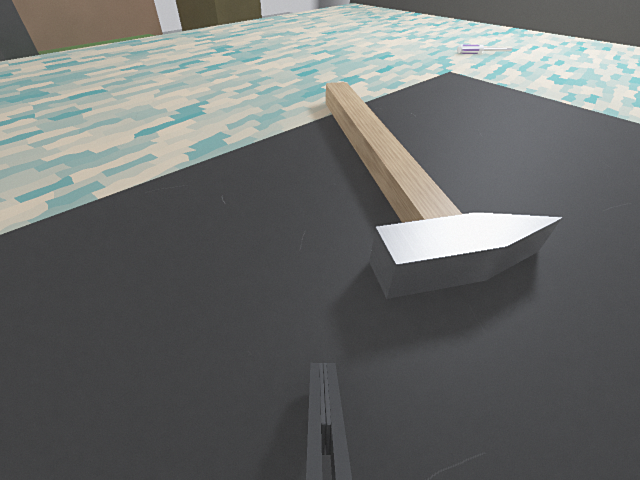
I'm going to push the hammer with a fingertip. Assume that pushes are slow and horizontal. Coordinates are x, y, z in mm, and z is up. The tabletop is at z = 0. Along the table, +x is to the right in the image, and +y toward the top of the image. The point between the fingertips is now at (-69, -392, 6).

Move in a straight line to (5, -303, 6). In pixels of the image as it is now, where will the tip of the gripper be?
(439, 236)

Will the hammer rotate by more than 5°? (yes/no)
no

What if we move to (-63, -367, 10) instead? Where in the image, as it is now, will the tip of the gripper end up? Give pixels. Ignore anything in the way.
(334, 318)
